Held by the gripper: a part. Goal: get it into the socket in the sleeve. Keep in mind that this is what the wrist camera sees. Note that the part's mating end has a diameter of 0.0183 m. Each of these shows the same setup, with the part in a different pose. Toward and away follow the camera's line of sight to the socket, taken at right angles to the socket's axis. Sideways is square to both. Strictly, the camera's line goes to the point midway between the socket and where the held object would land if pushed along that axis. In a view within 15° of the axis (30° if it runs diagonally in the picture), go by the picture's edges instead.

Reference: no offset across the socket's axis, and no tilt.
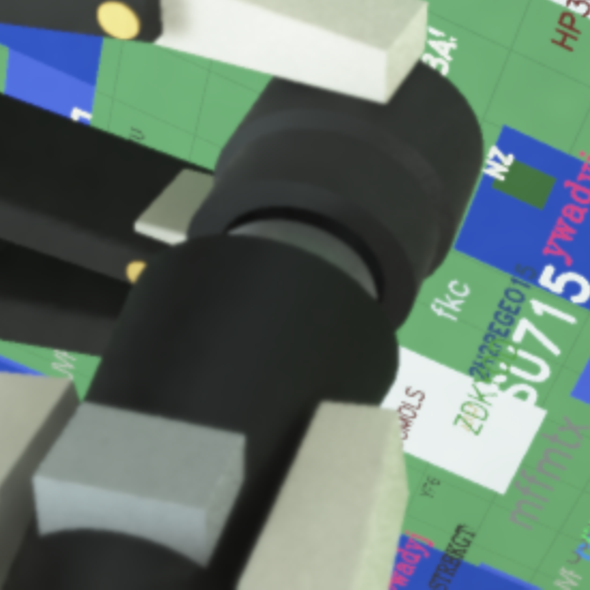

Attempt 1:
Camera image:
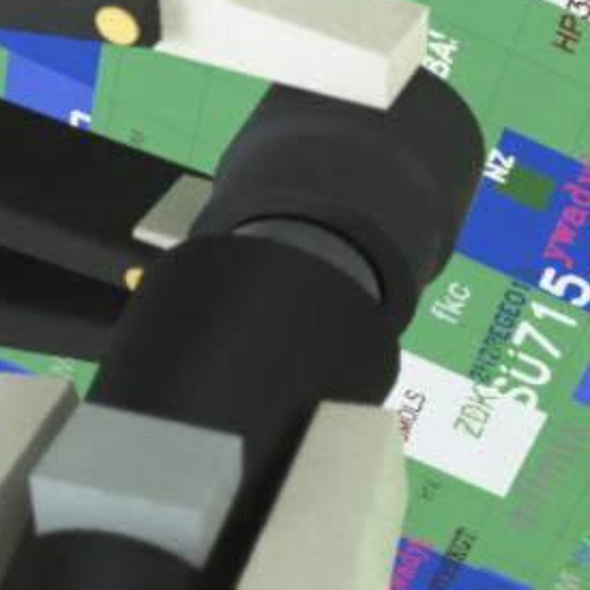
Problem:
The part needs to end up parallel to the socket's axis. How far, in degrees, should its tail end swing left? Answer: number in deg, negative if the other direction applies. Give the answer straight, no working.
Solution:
-1

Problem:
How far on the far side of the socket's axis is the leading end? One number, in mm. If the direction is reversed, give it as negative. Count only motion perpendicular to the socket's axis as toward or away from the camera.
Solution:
0.1

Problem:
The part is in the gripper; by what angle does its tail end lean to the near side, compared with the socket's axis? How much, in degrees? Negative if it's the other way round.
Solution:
-1

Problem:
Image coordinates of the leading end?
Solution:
(299, 281)

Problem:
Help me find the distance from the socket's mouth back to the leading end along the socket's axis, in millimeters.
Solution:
0.3

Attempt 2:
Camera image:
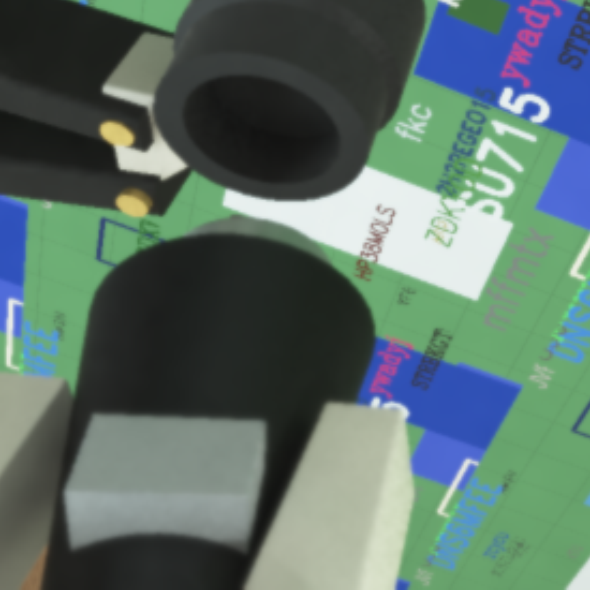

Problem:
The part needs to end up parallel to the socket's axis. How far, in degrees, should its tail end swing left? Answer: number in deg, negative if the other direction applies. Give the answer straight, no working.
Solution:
4

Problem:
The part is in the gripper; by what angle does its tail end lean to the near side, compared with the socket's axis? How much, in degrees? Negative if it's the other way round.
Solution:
11

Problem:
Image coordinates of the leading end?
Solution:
(251, 277)

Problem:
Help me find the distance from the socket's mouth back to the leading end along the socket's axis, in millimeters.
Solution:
21.3

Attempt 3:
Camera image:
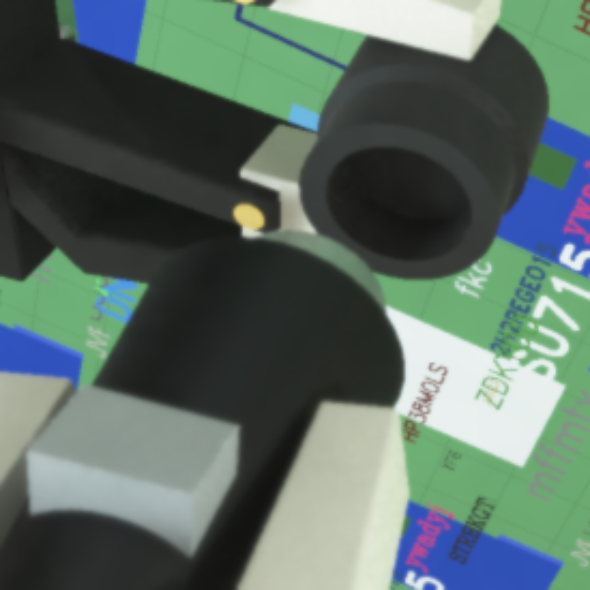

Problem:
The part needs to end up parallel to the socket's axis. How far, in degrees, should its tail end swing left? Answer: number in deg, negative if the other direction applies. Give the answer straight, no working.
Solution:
-5

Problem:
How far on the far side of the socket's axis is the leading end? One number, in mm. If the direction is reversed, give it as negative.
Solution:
-3.1

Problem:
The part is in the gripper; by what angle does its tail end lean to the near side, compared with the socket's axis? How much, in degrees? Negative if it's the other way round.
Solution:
3

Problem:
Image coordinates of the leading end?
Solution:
(309, 294)

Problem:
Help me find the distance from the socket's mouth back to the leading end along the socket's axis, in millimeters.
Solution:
21.7

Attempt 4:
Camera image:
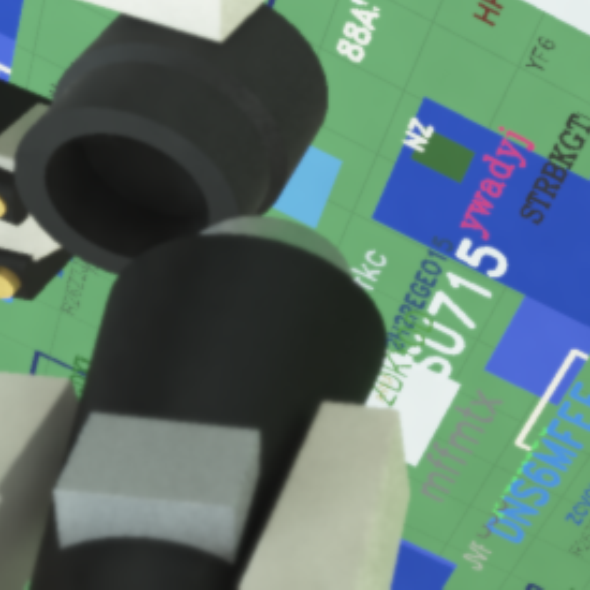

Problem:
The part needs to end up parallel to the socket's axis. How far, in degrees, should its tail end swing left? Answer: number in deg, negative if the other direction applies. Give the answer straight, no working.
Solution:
6

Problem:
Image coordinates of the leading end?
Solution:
(270, 276)

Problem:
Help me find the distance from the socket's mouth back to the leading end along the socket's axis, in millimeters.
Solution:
8.5

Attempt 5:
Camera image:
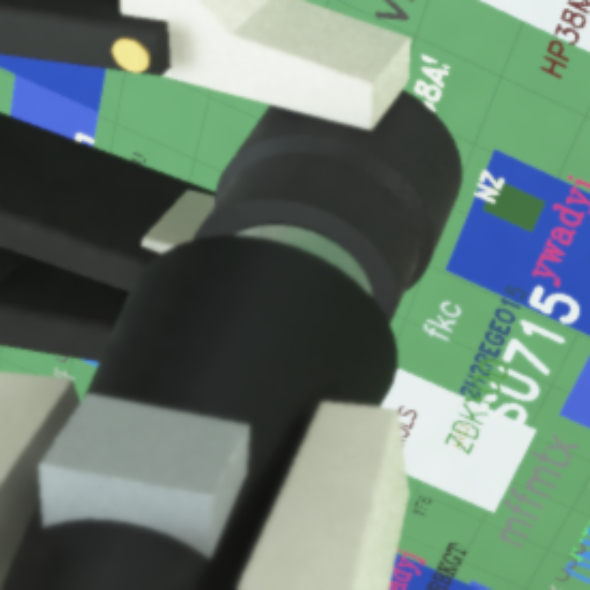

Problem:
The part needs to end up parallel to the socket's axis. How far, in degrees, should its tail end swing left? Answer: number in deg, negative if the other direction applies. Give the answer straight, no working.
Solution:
0

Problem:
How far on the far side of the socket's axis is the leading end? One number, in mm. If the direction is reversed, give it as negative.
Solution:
-11.5

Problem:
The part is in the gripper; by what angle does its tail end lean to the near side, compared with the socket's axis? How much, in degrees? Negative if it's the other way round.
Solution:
2

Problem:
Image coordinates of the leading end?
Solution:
(292, 288)

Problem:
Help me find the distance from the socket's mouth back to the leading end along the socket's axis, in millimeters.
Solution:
11.6

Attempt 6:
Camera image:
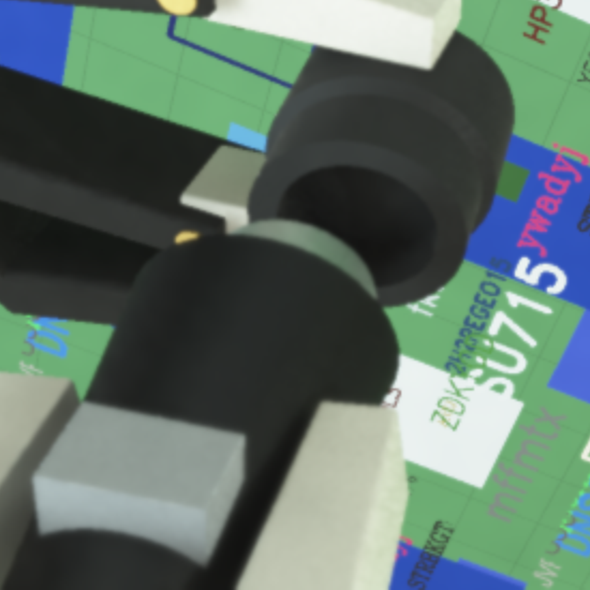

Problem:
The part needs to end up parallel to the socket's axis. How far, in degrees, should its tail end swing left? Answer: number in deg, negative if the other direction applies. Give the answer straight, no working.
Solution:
-3

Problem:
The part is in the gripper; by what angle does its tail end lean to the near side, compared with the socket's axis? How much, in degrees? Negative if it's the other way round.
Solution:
-1

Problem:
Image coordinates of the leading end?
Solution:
(295, 281)

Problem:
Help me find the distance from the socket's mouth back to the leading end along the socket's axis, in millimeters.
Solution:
10.7
